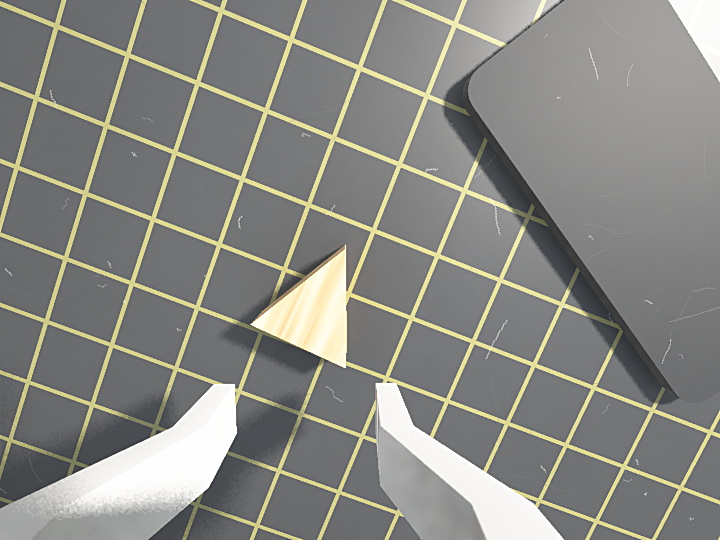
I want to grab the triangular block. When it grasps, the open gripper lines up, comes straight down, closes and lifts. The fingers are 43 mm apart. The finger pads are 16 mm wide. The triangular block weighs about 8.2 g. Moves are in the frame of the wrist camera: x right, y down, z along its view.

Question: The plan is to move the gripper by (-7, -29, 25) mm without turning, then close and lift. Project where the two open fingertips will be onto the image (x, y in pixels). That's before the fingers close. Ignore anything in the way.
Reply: (233, 307) and (352, 306)

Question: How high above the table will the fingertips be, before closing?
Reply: 11 mm

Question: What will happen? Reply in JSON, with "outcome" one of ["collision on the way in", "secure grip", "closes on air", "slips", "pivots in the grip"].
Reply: {"outcome": "secure grip"}

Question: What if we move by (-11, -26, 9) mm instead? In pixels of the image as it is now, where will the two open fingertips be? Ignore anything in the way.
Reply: (209, 322) and (341, 321)

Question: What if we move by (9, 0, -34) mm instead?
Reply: (234, 451) and (417, 450)
